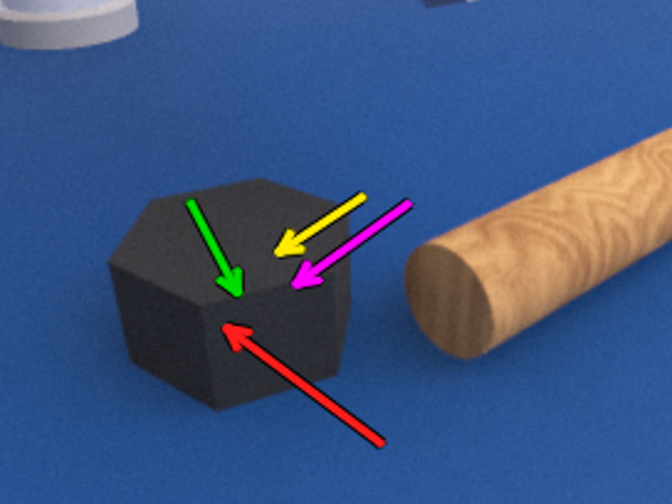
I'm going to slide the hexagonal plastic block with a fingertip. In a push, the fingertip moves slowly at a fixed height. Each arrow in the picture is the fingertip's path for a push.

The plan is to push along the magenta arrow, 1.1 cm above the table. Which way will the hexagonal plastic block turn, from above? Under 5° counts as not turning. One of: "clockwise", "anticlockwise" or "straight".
clockwise
